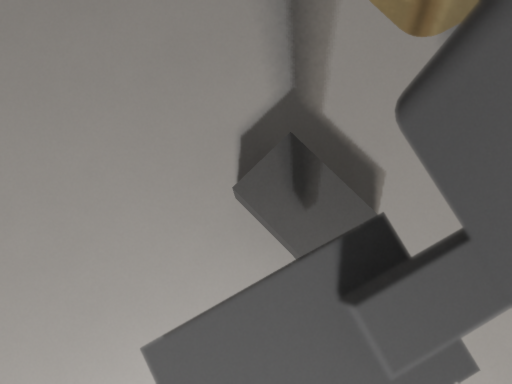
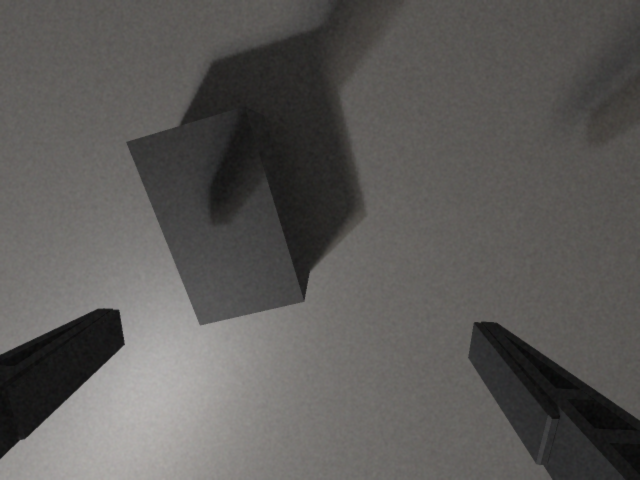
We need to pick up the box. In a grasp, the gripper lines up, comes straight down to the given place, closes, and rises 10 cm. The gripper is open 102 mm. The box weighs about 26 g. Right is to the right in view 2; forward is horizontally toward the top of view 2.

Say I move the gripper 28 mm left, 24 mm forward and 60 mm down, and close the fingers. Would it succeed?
Yes

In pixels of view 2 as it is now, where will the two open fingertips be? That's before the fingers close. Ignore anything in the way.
(136, 210) and (360, 215)

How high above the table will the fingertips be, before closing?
3 mm
